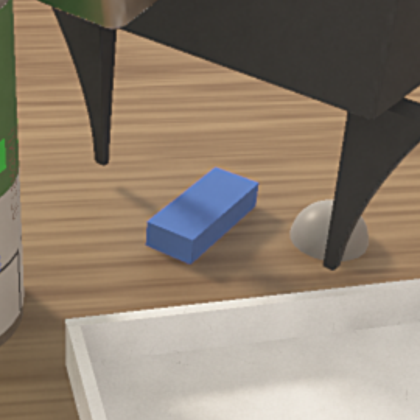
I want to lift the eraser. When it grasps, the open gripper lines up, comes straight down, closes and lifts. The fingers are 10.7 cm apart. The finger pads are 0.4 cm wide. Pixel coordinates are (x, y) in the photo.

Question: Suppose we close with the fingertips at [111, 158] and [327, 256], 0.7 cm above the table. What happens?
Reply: It's held firmly, and lifts cleanly.
